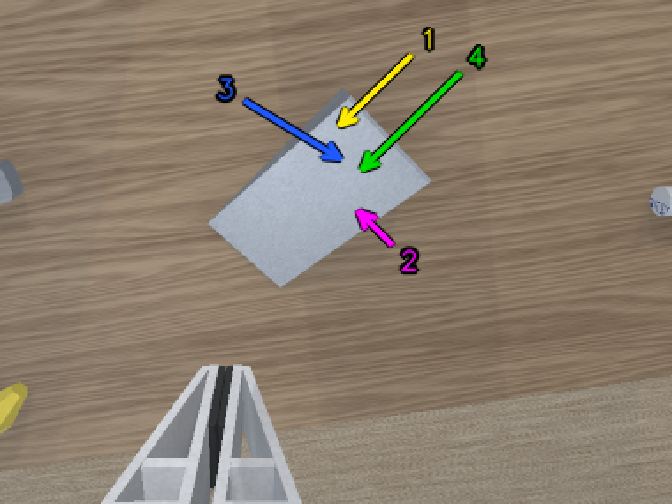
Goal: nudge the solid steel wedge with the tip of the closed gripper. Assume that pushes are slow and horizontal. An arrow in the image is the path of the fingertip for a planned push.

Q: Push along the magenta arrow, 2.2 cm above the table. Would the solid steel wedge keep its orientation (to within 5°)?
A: Yes
